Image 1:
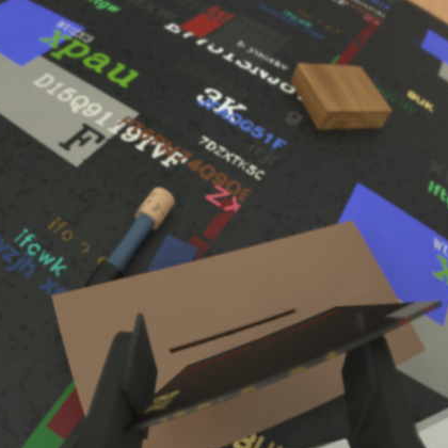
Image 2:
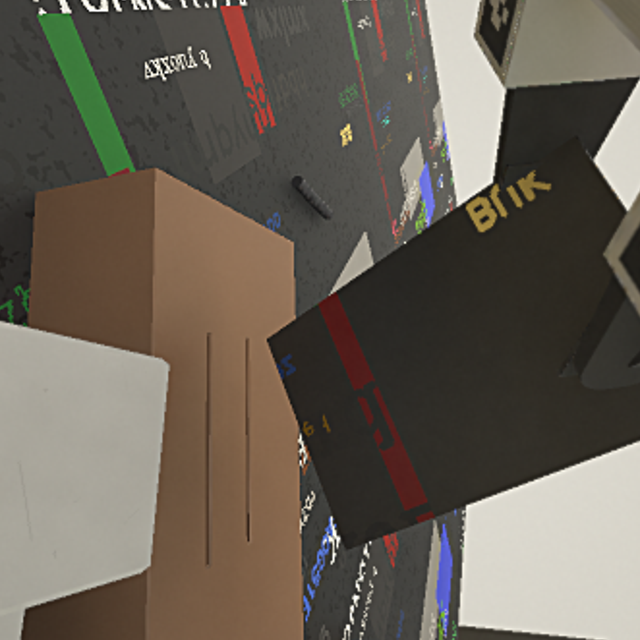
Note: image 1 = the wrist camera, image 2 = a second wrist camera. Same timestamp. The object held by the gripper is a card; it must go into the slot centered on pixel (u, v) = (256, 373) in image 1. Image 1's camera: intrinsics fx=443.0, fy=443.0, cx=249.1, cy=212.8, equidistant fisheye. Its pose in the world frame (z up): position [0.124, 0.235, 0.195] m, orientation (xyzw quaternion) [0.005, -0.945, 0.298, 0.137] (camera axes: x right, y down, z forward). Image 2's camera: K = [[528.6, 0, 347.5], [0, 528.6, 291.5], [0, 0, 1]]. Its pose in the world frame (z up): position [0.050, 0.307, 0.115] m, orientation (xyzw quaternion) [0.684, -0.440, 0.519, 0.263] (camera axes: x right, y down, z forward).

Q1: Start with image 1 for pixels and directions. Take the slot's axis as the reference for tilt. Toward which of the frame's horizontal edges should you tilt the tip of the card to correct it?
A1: Toward the bottom edge

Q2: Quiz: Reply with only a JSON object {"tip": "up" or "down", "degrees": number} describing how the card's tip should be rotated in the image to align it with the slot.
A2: {"tip": "down", "degrees": 23}
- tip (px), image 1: [262, 338]
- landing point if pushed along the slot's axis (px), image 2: [226, 438]
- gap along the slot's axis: 22 mm
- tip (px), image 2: [304, 437]
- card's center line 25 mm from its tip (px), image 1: [265, 343]
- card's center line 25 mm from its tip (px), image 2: [381, 396]
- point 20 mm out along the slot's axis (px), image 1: [272, 359]
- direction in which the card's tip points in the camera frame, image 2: [-0.73, 0.50, 0.46]
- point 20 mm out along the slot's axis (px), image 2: [282, 445]

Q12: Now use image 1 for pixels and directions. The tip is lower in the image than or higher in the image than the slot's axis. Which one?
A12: higher
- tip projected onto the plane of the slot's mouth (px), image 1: [245, 356]

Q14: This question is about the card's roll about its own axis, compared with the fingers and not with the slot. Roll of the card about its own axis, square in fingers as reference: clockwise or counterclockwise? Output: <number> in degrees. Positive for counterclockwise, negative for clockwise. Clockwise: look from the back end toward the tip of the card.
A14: 22
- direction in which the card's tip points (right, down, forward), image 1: [0.00, 0.21, 0.98]

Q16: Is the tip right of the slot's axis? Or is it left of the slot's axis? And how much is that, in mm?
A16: 4 mm left

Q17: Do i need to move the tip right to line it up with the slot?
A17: yes
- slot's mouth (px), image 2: [209, 446]
